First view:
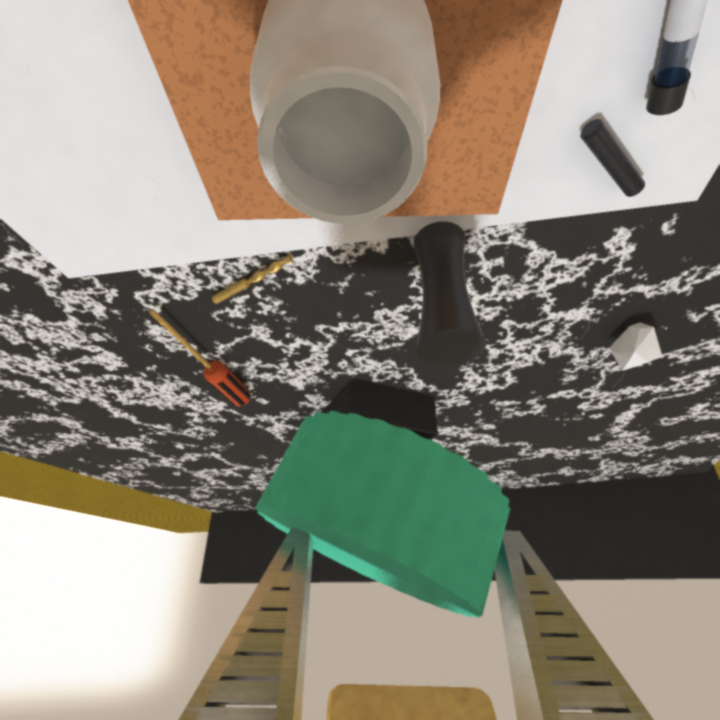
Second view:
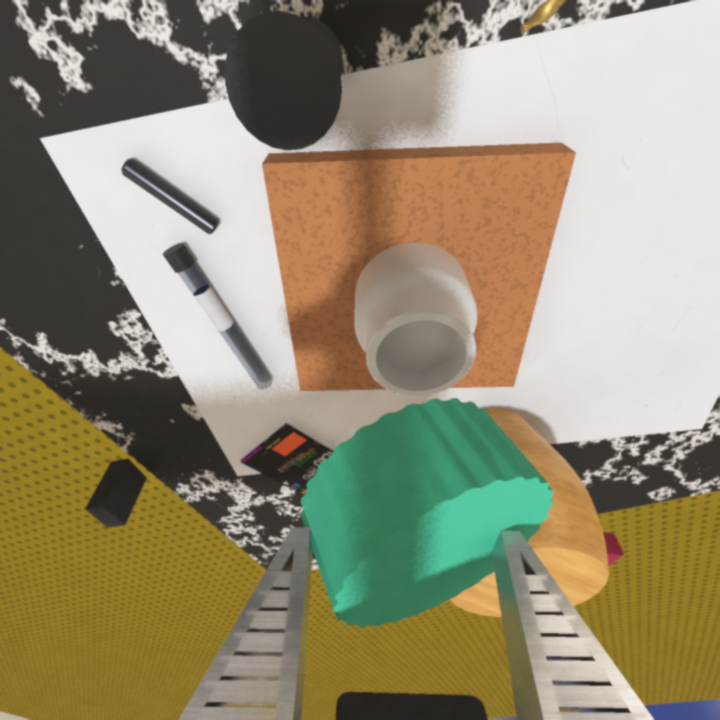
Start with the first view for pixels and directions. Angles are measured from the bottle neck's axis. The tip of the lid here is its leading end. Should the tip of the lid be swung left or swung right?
It should be swung left.

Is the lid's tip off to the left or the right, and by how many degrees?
The right, 23.0°

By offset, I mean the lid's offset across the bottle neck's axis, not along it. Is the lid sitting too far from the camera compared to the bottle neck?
Yes

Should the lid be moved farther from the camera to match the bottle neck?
No

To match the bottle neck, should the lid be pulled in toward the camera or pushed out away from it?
Pulled in

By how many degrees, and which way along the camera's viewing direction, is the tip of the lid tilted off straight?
1.5° away from the camera

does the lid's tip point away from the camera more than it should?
yes

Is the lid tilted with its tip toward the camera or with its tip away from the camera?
It's tilted 1.5° with its tip away from the camera.

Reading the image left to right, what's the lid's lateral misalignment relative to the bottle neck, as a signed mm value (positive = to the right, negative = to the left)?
+15.7 mm

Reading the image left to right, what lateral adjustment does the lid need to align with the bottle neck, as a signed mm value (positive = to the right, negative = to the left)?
-15.7 mm
